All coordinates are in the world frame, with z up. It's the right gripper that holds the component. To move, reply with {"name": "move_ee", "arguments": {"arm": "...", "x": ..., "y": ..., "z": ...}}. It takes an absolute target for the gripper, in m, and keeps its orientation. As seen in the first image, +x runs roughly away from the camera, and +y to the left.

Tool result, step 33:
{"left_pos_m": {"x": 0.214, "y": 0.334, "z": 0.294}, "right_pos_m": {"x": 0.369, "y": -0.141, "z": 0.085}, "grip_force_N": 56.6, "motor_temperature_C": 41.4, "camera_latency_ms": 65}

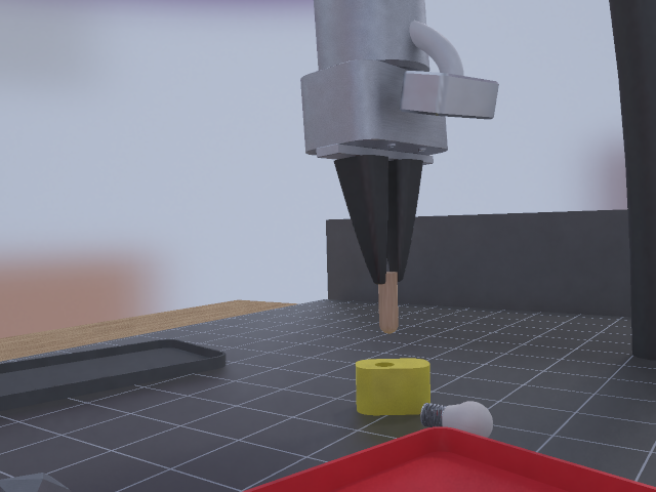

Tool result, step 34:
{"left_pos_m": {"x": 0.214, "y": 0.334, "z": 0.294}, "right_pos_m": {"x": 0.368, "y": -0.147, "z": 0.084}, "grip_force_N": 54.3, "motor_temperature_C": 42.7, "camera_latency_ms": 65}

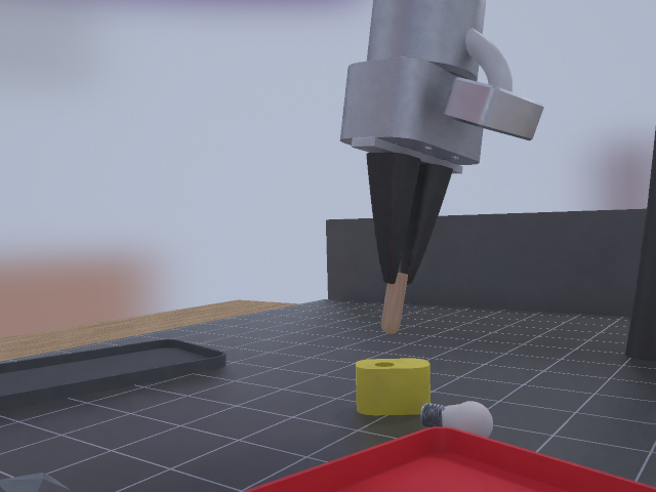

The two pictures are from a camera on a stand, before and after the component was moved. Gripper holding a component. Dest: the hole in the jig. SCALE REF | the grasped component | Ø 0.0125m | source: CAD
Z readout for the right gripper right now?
0.084
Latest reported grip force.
54.3 N
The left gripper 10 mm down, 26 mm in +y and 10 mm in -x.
{"name": "move_ee", "arguments": {"arm": "left", "x": 0.204, "y": 0.360, "z": 0.284}}
